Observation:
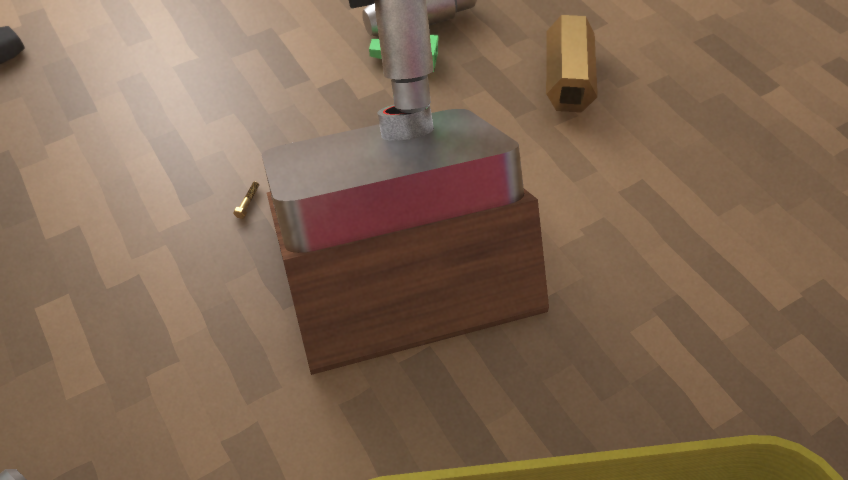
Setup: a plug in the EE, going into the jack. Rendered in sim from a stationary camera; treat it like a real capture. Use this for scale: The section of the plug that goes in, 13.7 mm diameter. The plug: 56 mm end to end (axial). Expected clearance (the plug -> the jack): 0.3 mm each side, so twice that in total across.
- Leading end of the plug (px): [413, 109]
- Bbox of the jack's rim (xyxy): [385, 103, 422, 114]
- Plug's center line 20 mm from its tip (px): [406, 56]
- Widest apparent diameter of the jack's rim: 38 px
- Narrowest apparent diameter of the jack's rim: 9 px
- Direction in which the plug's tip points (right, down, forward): [0.11, 0.90, 0.43]
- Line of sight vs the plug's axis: 74 deg
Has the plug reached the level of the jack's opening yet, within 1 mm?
Yes
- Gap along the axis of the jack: 0.4 mm
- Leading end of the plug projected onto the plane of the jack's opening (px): [413, 110]
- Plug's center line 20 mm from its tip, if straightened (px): [404, 56]
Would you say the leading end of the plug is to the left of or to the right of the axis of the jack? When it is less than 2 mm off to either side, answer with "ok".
Right
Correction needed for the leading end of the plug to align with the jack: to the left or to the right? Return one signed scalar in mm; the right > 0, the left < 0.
-3.6
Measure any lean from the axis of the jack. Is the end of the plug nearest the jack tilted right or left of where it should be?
left
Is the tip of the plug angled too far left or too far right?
Too far left
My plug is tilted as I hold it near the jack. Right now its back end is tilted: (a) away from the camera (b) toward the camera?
b
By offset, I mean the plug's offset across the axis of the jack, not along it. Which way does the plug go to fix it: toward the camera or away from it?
Away from the camera, 5.1 mm.
